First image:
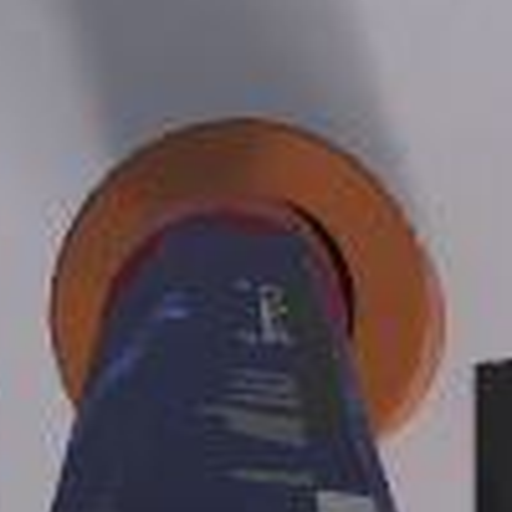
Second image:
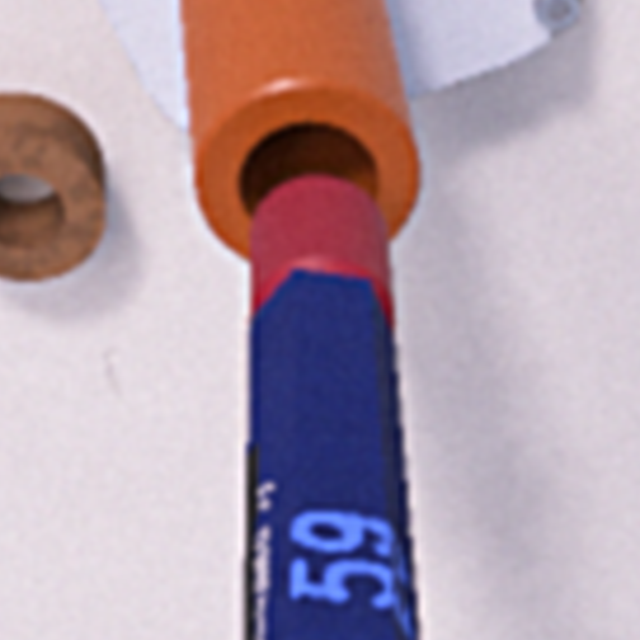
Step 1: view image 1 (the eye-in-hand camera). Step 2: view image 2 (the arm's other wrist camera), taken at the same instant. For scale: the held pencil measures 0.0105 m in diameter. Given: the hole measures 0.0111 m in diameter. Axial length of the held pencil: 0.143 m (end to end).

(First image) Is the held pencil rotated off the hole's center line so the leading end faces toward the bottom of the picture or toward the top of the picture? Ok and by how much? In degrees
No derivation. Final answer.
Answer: up, 6.6 deg
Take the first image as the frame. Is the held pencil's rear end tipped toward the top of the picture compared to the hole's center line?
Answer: no
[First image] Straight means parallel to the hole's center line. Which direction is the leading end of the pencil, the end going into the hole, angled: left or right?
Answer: left
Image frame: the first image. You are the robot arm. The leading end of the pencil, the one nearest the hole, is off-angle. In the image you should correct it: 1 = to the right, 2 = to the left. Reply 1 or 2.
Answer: 1
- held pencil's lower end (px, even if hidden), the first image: [222, 304]
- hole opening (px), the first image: [237, 308]
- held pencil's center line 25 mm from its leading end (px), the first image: [225, 370]
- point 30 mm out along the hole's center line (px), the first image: [188, 297]
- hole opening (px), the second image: [308, 184]
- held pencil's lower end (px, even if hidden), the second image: [319, 234]
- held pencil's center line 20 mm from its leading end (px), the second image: [324, 372]
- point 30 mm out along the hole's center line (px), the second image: [345, 429]
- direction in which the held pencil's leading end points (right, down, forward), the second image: [-0.10, -0.65, 0.75]
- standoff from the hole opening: 6.7 mm
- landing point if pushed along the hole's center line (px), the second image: [312, 185]
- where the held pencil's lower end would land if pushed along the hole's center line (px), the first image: [232, 306]
